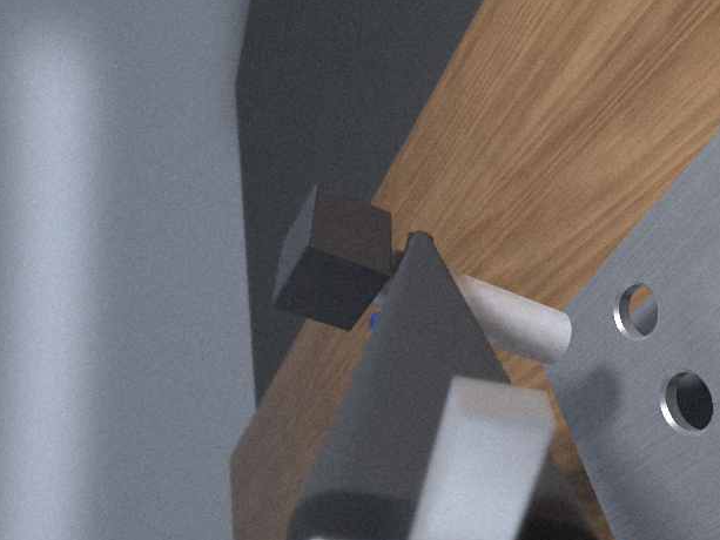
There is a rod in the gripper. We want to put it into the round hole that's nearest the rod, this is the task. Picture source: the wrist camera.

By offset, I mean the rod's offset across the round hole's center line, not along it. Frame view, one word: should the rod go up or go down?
up
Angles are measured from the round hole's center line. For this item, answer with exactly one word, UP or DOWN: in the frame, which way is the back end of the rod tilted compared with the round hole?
UP
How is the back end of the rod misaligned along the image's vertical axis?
Tilted up
